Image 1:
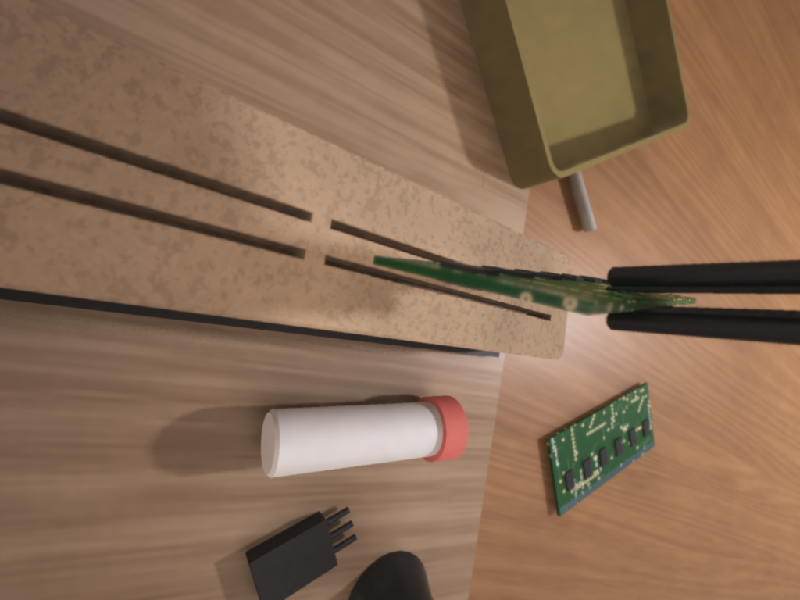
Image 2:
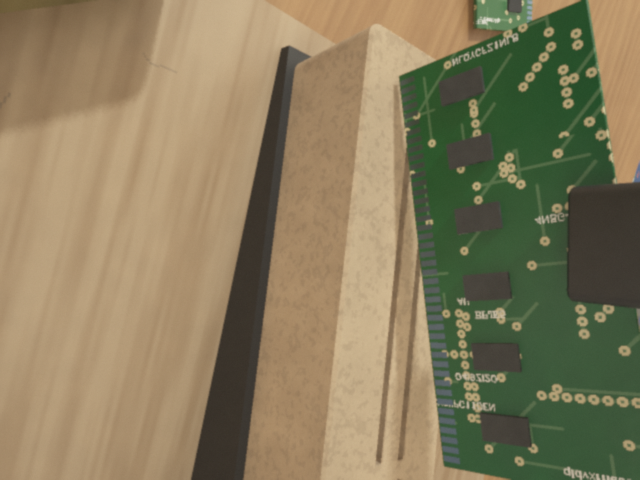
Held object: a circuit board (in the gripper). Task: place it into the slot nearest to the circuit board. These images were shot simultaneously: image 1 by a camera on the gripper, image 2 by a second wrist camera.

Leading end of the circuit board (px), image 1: [495, 270]
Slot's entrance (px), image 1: [470, 269]
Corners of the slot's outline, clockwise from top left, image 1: [339, 221], [550, 292], [549, 298], [338, 230]
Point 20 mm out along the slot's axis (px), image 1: [535, 266]
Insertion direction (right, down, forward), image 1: [-0.64, -0.02, 0.77]
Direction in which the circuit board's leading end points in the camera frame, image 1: [-0.71, -0.21, 0.67]
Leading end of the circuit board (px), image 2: [421, 263]
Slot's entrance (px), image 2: [397, 271]
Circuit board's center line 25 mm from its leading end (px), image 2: [539, 250]
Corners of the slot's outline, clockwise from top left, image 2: [411, 98], [416, 101], [382, 455], [376, 457]
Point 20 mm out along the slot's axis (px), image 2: [472, 275]
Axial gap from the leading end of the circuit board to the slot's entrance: 7 mm
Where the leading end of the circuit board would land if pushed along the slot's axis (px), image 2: [398, 262]
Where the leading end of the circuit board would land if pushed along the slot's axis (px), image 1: [475, 271]

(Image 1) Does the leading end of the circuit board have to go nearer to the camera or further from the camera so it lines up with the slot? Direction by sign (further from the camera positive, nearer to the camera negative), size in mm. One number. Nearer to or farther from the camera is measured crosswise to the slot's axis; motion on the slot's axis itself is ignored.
-2

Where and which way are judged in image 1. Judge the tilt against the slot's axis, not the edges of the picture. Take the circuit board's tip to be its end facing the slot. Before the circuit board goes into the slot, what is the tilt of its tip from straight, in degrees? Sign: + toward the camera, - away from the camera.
+6°

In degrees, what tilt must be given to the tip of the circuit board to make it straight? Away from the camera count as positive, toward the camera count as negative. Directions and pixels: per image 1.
+6°

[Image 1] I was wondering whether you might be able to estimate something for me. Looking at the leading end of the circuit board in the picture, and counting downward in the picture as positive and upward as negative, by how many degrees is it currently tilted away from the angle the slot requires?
-12°

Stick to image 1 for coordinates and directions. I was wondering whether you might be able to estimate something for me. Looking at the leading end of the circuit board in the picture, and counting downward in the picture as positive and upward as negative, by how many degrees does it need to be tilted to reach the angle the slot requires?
+12°

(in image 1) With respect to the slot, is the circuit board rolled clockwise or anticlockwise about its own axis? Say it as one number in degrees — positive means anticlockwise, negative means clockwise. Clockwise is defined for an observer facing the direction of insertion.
9

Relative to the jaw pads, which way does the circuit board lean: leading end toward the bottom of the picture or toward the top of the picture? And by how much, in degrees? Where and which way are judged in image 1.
Up, 11°
